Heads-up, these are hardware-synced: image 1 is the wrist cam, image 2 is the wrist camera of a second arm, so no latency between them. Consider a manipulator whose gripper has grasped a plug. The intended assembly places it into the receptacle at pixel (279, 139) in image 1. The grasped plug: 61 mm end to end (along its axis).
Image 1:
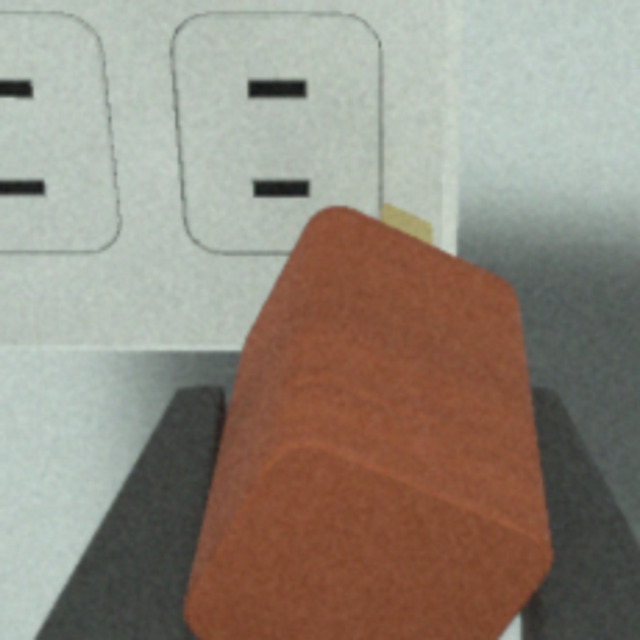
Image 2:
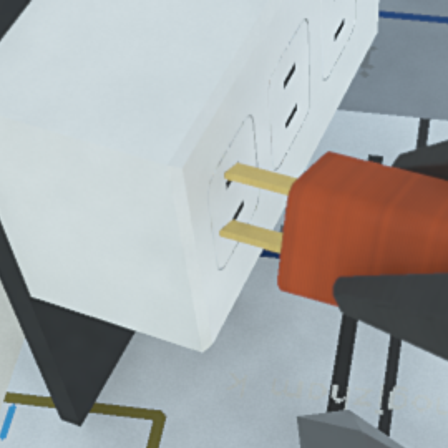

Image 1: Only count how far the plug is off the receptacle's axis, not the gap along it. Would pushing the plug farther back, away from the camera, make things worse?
Yes

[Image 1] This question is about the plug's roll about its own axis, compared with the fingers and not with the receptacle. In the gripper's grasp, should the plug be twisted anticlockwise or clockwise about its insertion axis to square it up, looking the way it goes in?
Anticlockwise

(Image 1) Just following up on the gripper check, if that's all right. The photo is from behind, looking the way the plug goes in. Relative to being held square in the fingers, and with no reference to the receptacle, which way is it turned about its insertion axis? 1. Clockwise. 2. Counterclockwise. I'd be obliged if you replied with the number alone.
1

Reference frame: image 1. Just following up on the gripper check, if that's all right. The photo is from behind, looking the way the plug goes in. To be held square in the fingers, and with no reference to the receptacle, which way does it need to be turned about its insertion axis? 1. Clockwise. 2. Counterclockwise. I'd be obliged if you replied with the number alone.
2

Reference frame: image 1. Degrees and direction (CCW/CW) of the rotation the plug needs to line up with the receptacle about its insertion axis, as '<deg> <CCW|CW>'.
27 CCW

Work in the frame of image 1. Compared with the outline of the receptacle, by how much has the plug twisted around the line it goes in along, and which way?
Clockwise, 27°.

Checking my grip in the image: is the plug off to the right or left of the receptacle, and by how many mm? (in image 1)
Right, 14.1 mm
